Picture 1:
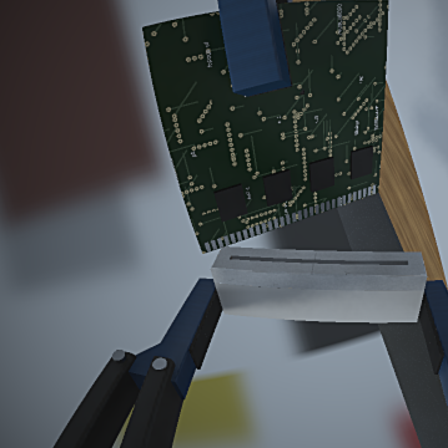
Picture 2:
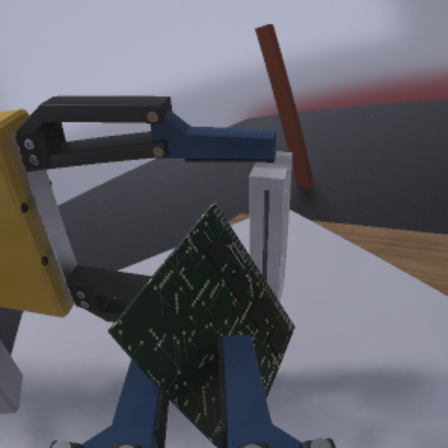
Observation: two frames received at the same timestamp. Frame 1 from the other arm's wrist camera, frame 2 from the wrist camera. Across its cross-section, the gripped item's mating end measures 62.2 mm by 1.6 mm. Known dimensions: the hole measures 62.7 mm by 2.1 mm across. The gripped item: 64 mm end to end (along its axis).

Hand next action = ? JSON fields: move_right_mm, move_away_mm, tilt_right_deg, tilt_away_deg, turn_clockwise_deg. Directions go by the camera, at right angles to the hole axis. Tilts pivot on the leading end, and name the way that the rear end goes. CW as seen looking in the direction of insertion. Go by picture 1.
{"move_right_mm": 6.0, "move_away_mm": -0.8, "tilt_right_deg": 1, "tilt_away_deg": 8, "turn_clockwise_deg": 32}
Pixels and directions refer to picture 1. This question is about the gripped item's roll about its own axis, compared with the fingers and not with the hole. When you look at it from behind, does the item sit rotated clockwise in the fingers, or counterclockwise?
counterclockwise
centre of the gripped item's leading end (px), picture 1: [296, 220]
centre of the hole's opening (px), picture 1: [317, 261]
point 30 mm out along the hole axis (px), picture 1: [313, 182]
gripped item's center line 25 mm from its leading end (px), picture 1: [289, 150]
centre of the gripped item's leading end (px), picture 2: [257, 269]
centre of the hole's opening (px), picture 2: [265, 255]
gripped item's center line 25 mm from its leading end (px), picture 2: [232, 314]
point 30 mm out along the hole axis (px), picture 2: [249, 305]
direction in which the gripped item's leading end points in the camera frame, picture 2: [0.39, -0.53, 0.76]
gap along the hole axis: 16.7 mm
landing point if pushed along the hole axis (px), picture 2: [265, 243]
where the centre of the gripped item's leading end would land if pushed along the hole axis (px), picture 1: [299, 261]
